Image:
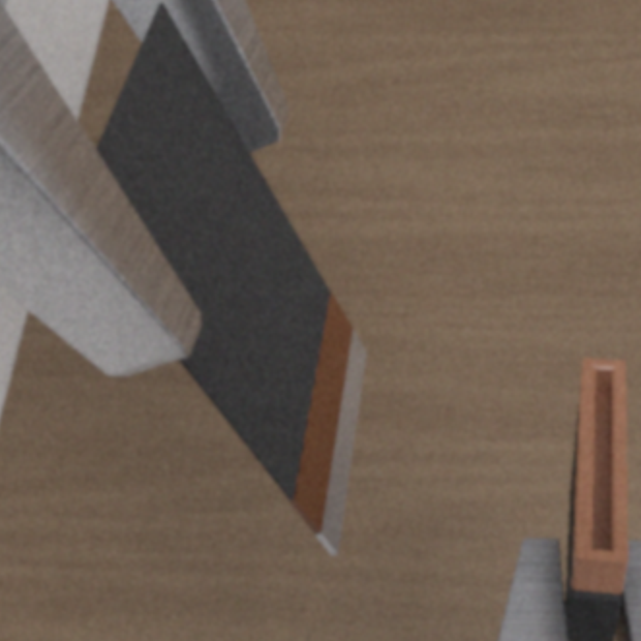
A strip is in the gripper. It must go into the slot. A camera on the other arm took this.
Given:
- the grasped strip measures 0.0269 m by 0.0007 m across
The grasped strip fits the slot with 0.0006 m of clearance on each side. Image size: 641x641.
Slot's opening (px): (603, 449)
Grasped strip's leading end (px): (350, 445)
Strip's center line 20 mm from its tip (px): (267, 320)
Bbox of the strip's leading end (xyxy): [332, 354, 366, 551]
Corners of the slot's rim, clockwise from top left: (595, 367), (612, 368), (612, 549), (591, 547)
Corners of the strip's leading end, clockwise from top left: (360, 355), (366, 354), (338, 550), (332, 551)
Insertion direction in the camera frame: [0.05, 0.73, 0.68]
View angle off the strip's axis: 44.3 degrees
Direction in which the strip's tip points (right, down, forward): [0.35, 0.60, 0.72]
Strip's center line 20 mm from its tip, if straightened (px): (333, 292)
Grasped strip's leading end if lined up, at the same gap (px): (606, 424)
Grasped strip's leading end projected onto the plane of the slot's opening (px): (353, 470)

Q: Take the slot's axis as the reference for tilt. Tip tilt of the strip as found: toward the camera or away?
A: As found, the tip is tilted 8.3° away from the camera.

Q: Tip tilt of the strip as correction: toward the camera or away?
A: As correction, the tip should be tilted 8.3° toward the camera.

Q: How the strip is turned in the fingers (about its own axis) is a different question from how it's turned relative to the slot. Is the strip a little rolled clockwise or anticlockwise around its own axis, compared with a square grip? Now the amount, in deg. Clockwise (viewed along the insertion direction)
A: 1.3 degrees clockwise

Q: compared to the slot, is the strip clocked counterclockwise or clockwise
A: counterclockwise

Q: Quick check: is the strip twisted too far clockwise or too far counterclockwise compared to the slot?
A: counterclockwise

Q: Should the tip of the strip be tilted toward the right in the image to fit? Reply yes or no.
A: no

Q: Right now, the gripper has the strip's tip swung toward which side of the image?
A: Right

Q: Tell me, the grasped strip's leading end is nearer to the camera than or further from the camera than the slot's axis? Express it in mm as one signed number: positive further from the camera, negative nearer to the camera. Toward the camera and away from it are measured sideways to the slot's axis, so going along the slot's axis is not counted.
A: -3.8

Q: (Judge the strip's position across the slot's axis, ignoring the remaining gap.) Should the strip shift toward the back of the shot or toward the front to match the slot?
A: Toward the back
